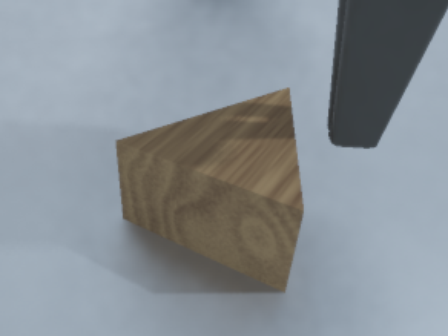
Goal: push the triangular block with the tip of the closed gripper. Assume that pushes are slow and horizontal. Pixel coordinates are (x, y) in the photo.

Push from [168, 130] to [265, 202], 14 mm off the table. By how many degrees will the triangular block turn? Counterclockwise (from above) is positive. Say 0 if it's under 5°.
-39
